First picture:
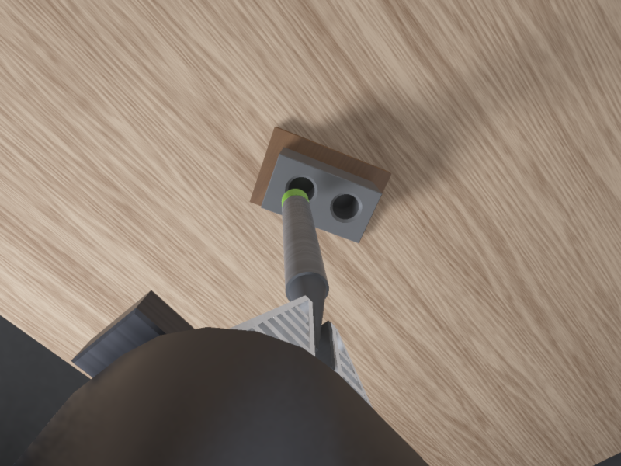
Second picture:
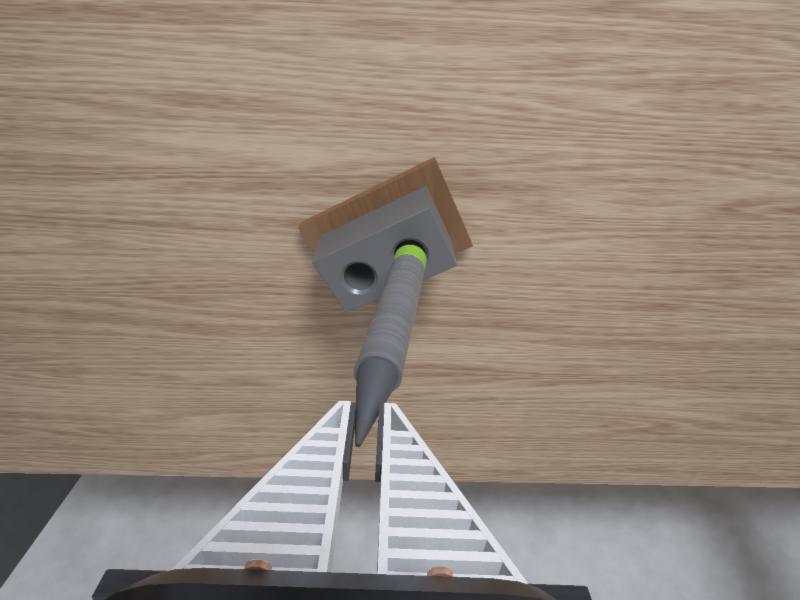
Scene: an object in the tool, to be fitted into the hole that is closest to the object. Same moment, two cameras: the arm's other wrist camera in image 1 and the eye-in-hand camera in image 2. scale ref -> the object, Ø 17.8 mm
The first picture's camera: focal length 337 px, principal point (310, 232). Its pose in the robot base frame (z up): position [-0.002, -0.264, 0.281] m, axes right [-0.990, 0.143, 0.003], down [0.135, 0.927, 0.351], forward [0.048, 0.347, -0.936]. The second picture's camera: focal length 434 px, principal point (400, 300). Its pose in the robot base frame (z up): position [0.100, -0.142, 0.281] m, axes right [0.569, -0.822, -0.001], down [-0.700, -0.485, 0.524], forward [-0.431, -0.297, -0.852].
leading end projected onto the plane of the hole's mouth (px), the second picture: (410, 248)
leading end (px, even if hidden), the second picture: (410, 259)
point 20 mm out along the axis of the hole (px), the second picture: (410, 272)
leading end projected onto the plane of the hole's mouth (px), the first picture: (295, 195)
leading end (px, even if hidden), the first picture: (295, 201)

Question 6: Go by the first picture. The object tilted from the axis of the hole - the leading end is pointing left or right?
left

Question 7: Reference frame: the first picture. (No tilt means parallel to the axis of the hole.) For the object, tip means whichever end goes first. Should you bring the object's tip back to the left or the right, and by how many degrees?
The right, 5.1°
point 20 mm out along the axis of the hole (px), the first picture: (300, 198)
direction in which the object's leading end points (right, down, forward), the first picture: [-0.09, -0.45, 0.89]
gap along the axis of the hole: 14.4 mm

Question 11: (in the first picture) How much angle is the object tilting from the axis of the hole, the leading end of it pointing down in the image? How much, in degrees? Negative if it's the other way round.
-6.4

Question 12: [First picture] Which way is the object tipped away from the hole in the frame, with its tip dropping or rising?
rising
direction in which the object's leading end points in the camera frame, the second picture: [0.14, -0.51, 0.85]
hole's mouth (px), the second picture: (409, 256)
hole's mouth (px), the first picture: (301, 190)
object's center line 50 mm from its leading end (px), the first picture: (299, 235)

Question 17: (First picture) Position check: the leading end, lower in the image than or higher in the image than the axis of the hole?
lower

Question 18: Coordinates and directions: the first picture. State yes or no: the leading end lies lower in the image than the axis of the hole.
yes
